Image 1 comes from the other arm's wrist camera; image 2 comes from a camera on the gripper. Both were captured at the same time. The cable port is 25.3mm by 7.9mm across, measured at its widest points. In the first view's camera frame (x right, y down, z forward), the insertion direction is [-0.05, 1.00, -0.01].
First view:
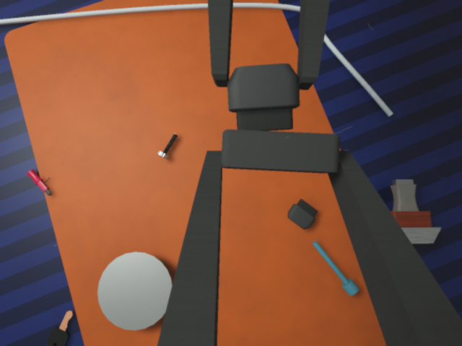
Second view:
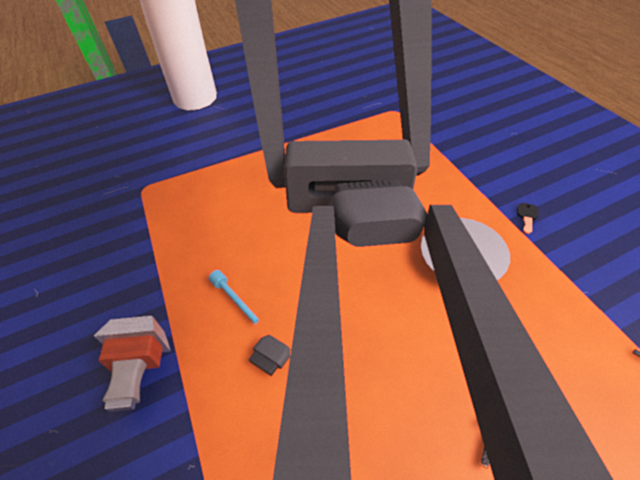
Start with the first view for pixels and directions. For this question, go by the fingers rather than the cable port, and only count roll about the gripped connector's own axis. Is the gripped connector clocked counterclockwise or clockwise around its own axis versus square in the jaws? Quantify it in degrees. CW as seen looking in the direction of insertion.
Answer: 0 deg

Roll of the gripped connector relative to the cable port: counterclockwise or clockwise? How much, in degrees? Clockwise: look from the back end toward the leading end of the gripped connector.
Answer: 0 deg

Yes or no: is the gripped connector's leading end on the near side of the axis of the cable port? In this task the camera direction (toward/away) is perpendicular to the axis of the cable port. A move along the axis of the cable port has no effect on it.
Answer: yes

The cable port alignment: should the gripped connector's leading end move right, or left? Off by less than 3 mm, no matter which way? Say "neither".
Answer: right

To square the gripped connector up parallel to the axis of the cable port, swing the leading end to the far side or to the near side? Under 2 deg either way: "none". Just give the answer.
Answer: near side

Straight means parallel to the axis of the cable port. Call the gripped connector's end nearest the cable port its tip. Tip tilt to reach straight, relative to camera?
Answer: 7° toward the camera.
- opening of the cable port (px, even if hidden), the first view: (286, 135)
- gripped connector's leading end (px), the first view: (264, 130)
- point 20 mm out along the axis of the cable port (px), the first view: (288, 91)
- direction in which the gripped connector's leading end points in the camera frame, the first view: [0.06, 0.99, 0.10]
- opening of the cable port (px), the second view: (341, 189)
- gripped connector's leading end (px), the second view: (367, 190)
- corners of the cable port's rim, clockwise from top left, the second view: (307, 180), (375, 180), (373, 196), (308, 197)
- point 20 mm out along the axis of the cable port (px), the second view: (344, 223)
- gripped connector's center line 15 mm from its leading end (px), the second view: (376, 211)
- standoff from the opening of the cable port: 1.7 mm
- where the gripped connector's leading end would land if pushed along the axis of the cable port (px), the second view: (366, 187)
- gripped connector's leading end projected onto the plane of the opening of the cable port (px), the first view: (264, 134)

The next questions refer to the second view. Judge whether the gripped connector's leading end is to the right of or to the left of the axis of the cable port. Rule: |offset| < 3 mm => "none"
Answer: right
